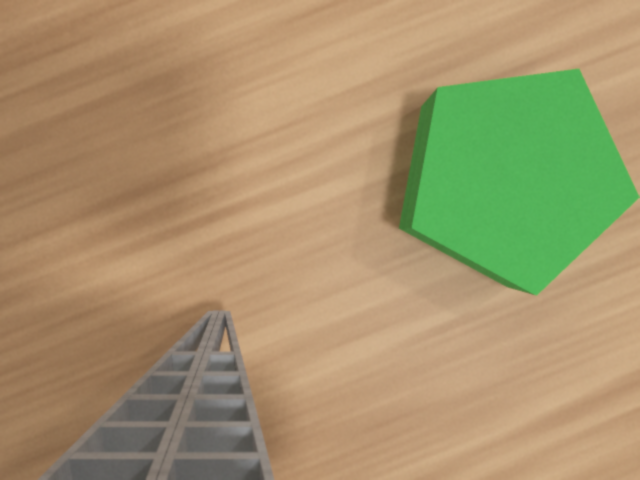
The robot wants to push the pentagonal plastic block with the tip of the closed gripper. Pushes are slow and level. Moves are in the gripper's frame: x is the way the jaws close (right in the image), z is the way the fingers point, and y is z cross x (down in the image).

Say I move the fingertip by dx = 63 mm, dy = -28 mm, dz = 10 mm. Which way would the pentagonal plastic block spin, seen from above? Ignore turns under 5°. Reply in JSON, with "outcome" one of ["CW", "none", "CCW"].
{"outcome": "none"}

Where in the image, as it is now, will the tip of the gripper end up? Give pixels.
(443, 209)

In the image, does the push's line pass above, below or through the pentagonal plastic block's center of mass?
Through it

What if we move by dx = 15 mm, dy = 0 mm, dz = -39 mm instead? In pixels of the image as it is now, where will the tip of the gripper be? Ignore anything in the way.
(260, 403)
